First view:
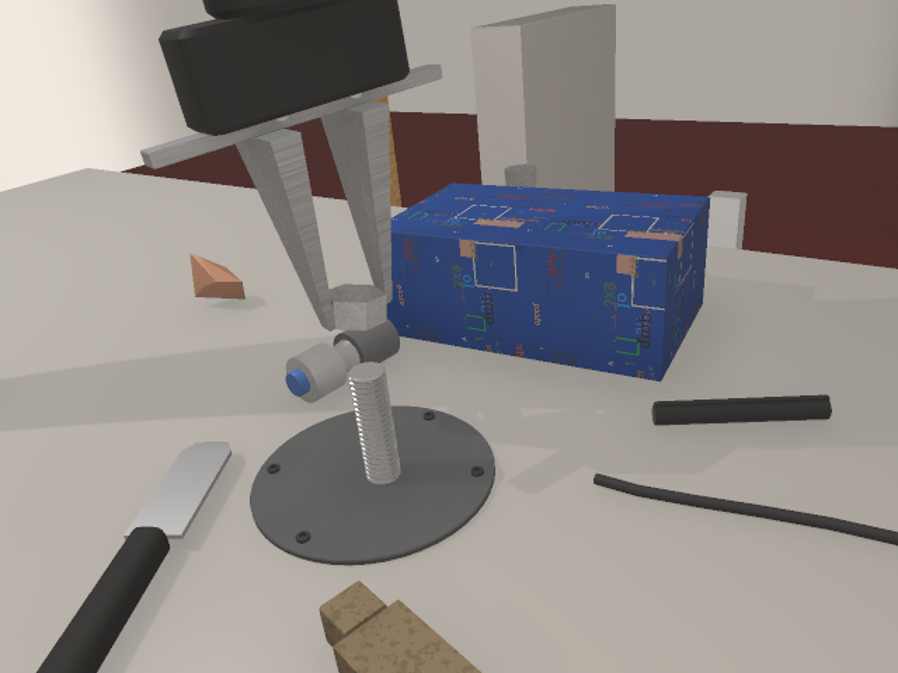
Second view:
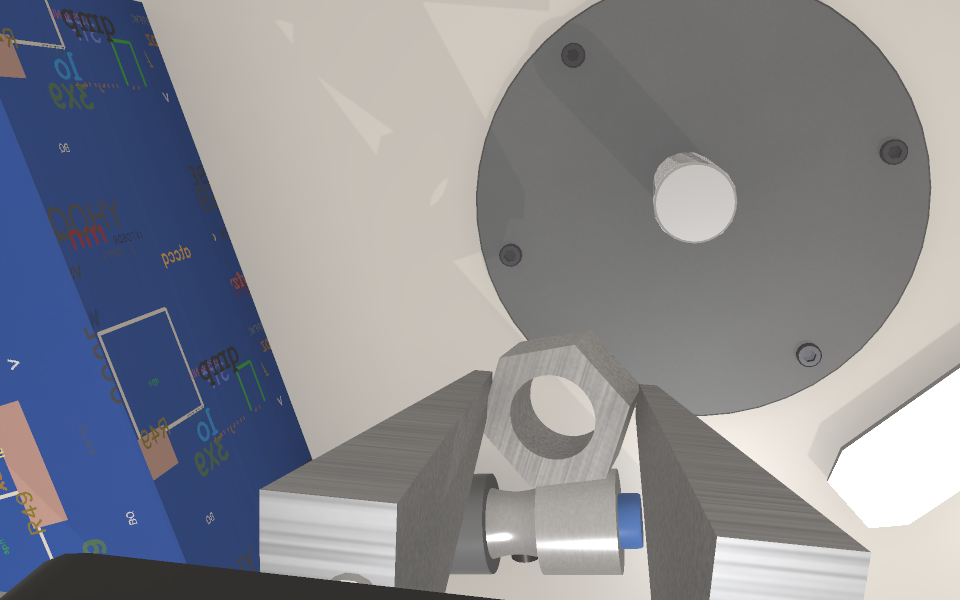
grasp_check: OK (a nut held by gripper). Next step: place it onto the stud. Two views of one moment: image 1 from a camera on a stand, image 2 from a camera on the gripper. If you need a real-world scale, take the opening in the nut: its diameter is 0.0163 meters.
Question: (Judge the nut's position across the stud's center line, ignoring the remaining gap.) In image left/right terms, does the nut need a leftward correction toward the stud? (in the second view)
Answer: No

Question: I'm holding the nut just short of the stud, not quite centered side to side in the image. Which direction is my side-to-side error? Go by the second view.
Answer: Leftward.

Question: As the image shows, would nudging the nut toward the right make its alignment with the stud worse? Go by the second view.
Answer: No

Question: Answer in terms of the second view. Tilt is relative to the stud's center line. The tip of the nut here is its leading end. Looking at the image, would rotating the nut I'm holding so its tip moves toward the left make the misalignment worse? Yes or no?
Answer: No

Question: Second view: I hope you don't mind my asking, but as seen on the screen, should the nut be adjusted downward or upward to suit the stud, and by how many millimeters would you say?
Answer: Upward, 38.8 mm

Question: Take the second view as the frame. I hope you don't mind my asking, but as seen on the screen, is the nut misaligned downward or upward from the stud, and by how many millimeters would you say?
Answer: Downward, 38.8 mm
